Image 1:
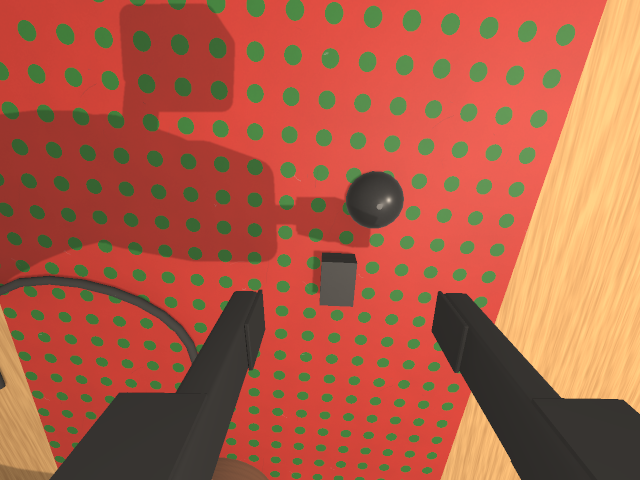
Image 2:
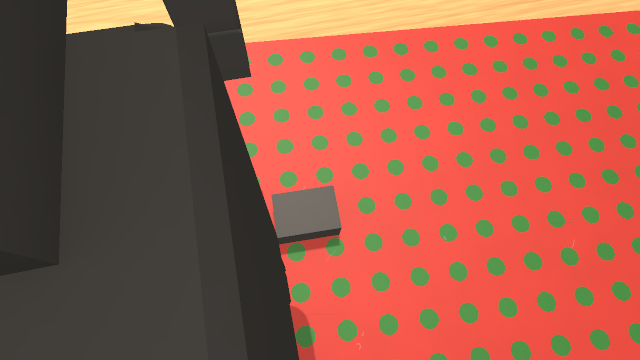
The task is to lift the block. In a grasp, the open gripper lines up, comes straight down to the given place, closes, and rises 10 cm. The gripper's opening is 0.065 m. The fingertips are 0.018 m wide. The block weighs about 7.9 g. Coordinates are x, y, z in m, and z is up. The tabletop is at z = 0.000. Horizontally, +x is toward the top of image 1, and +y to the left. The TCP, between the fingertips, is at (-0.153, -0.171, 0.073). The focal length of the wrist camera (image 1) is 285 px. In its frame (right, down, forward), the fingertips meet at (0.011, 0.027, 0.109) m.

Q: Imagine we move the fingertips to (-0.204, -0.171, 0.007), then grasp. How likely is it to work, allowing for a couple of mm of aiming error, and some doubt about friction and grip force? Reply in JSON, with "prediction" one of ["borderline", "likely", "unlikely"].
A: {"prediction": "unlikely"}
